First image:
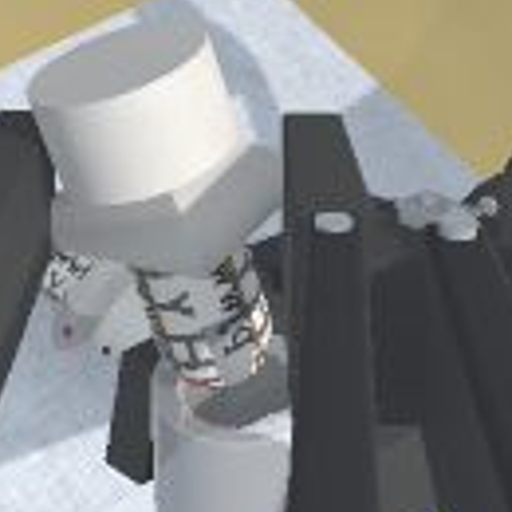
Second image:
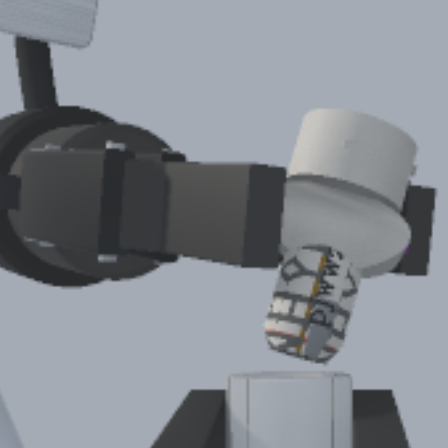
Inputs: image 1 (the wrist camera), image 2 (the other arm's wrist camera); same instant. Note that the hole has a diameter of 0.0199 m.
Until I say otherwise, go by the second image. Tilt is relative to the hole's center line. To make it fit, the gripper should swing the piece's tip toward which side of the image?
Right
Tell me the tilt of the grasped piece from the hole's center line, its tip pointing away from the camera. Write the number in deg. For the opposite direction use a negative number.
-7
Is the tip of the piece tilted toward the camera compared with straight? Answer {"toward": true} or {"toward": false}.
{"toward": true}
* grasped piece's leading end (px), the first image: [224, 360]
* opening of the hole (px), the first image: [237, 381]
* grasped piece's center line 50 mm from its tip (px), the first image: [129, 94]
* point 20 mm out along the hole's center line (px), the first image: [237, 282]
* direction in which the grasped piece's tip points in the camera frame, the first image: [0.29, 0.90, 0.32]
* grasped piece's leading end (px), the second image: [297, 355]
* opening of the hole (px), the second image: [290, 375]
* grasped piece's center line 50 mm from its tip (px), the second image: [354, 157]
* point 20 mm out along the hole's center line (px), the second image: [290, 288]
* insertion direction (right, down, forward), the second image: [0.00, 1.00, -0.04]
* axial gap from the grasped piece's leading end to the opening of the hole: 4.4 mm
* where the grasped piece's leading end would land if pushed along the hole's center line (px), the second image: [297, 374]
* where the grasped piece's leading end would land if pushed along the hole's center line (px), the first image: [224, 382]
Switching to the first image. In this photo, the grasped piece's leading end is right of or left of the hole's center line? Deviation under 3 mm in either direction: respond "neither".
neither
